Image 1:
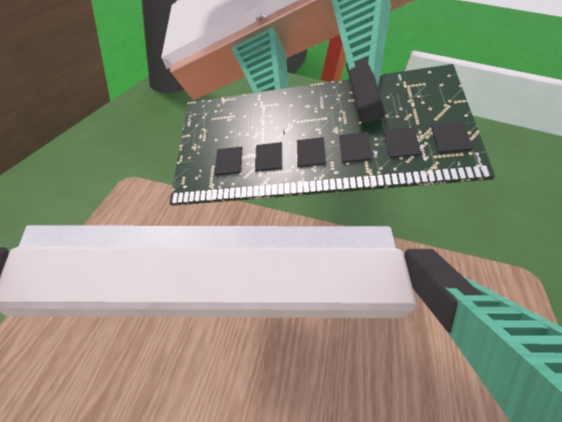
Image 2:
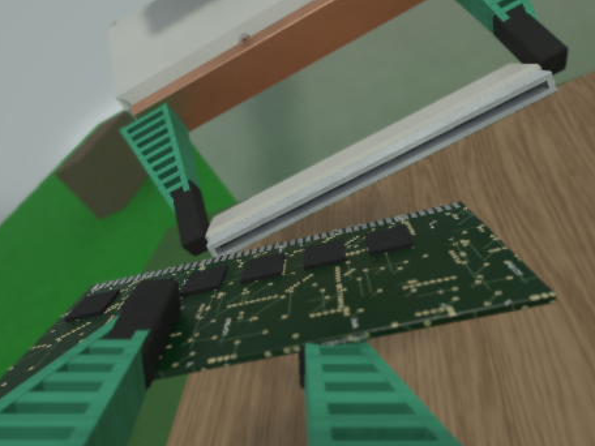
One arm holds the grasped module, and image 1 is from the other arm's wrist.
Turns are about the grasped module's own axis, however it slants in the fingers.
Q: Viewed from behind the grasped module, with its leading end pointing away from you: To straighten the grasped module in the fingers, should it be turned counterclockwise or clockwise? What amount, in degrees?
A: Clockwise, 15°
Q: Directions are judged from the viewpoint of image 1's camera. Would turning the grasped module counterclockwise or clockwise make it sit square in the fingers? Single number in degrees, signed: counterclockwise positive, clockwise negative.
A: 15
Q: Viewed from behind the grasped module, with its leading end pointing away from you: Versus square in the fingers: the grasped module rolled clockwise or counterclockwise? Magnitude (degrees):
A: Counterclockwise, 15°
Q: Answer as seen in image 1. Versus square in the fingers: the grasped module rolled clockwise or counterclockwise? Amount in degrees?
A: Clockwise, 15°
